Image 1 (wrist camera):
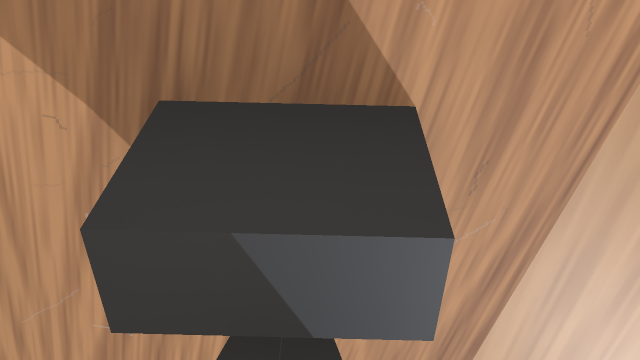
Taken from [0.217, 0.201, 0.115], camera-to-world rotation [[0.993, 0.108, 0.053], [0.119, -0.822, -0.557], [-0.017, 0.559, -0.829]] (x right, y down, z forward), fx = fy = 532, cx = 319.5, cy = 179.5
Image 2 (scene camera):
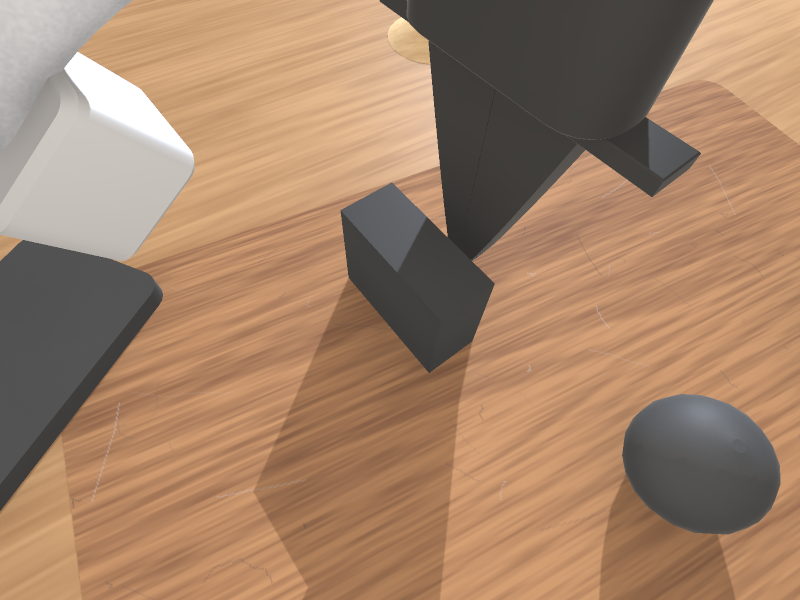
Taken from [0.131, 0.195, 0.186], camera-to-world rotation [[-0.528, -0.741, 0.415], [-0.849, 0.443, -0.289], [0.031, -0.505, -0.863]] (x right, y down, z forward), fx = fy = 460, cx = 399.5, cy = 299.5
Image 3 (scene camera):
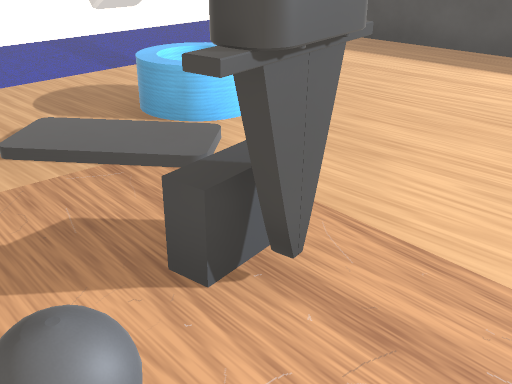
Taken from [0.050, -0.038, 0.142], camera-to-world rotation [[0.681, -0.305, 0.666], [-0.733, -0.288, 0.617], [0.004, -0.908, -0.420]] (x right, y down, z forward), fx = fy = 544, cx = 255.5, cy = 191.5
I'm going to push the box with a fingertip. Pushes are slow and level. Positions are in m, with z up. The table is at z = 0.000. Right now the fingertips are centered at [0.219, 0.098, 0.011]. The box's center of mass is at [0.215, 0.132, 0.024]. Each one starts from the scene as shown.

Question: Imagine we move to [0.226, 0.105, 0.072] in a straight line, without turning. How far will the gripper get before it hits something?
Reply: All the way

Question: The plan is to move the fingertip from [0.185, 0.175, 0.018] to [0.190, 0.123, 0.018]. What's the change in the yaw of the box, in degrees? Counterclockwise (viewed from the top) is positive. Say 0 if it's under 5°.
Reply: 36

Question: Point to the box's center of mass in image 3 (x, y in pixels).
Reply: [228, 208]
